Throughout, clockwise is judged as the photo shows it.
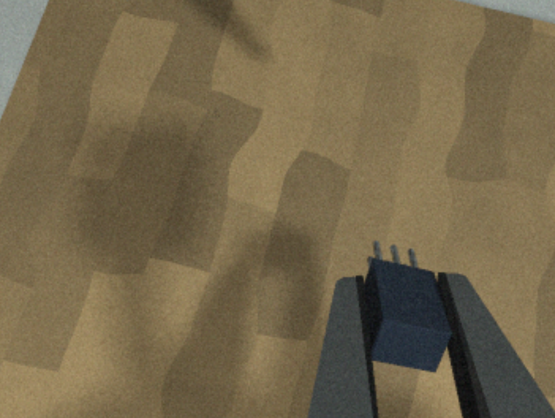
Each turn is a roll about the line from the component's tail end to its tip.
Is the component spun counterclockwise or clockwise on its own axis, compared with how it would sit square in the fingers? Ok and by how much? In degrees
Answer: 17° clockwise
